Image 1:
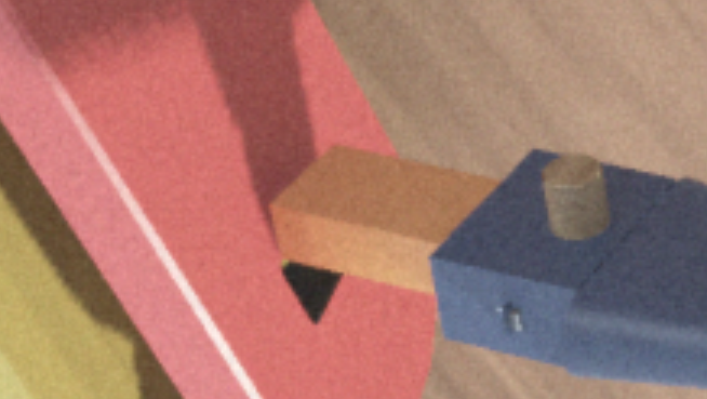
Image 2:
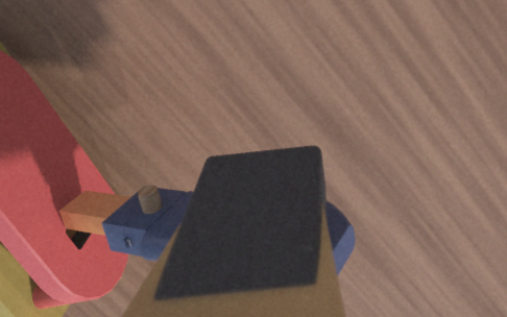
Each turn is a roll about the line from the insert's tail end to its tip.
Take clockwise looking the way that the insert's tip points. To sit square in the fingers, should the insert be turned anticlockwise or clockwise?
Clockwise
